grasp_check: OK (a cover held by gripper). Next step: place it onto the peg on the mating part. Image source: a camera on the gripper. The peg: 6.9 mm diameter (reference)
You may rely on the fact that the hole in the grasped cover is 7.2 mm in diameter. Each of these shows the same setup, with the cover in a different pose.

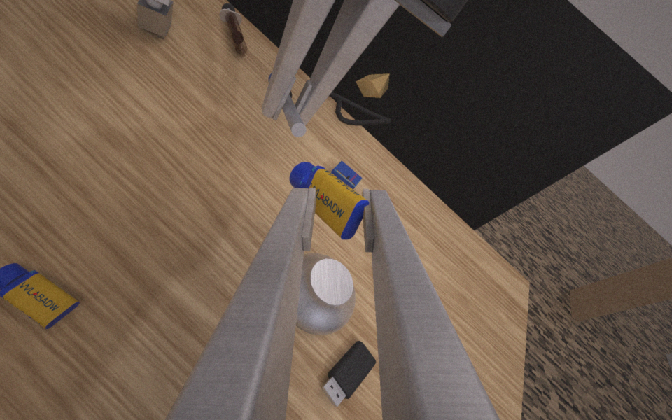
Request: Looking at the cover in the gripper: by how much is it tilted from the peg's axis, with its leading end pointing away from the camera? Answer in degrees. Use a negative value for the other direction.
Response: -6

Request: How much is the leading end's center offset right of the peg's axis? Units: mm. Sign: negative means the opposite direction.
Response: -5.9

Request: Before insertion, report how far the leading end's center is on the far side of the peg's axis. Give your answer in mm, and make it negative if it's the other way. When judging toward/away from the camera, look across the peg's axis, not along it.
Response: 6.4

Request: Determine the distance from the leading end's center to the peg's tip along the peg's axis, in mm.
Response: 25.9 mm

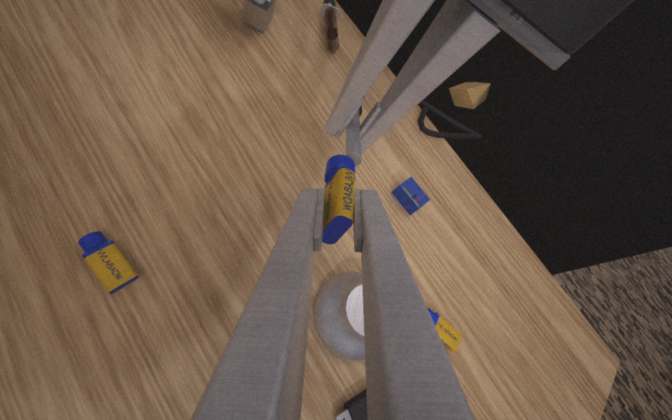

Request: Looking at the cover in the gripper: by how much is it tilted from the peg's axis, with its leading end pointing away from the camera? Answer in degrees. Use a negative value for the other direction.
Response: -5

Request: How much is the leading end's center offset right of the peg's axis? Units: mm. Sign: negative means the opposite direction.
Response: -5.4

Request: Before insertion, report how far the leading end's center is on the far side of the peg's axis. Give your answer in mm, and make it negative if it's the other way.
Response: 0.7

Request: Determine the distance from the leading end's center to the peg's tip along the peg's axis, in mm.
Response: 4.3 mm

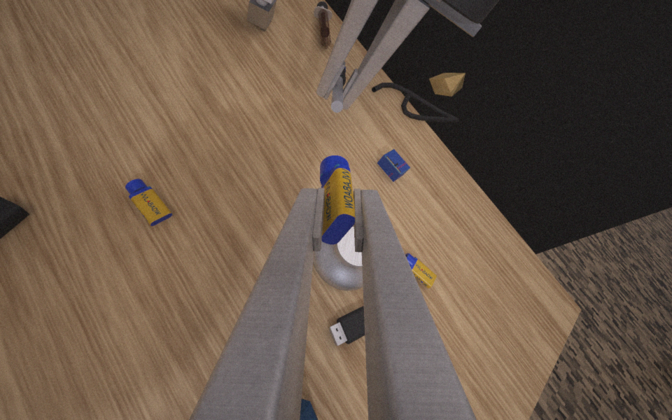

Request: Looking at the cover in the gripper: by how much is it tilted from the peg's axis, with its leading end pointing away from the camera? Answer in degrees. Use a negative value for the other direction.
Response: -5

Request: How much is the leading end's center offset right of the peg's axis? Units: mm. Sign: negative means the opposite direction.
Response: 0.2

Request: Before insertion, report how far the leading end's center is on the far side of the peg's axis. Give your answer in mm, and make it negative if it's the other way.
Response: 1.5

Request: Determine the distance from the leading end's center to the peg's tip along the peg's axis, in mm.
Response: 64.2 mm

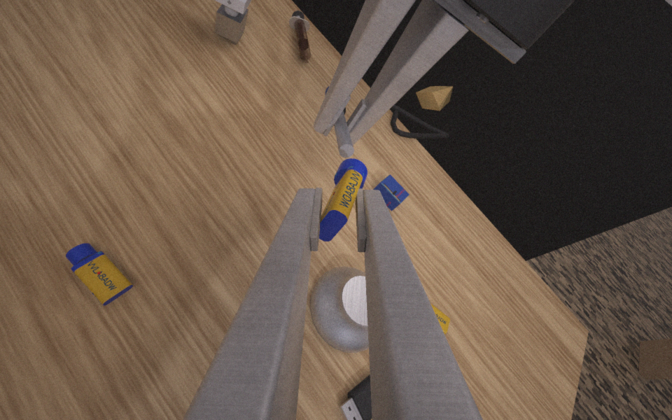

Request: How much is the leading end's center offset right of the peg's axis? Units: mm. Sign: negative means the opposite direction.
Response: 0.9

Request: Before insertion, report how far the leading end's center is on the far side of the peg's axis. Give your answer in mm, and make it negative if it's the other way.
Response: 0.9

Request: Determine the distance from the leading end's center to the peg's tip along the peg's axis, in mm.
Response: 16.1 mm
